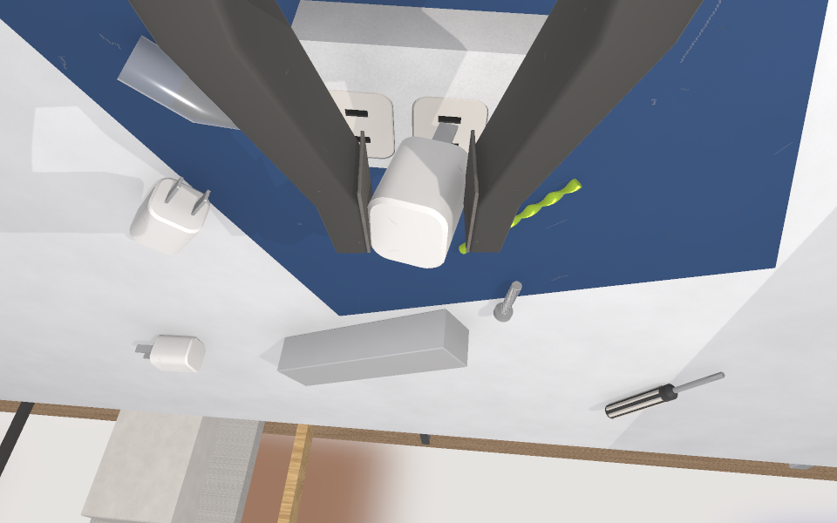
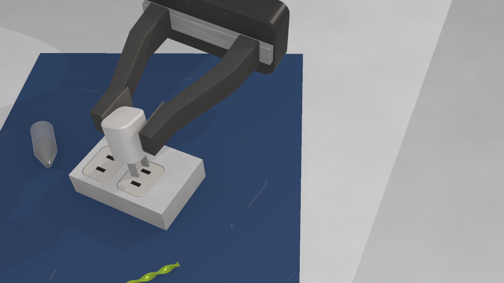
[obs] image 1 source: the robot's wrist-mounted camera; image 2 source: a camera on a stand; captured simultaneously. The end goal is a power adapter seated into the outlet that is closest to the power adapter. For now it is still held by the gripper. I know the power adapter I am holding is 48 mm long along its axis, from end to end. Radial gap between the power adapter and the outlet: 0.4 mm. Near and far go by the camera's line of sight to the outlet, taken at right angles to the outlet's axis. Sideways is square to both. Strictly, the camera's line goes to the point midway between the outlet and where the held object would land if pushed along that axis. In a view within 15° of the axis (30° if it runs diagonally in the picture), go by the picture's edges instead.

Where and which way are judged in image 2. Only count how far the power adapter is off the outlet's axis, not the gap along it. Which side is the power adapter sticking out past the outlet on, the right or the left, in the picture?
right

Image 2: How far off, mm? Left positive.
-1 mm

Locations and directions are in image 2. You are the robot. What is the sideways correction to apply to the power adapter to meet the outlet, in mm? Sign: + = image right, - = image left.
-1 mm

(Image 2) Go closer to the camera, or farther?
Closer.

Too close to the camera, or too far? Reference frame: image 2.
Too far.

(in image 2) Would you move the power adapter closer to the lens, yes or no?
Yes

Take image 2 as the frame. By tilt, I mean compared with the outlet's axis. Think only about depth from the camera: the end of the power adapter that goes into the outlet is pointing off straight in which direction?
Toward the camera

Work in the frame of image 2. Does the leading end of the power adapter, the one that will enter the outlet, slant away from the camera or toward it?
toward

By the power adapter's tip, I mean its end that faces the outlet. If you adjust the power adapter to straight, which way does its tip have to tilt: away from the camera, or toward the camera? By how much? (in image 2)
Away from the camera, 14 degrees
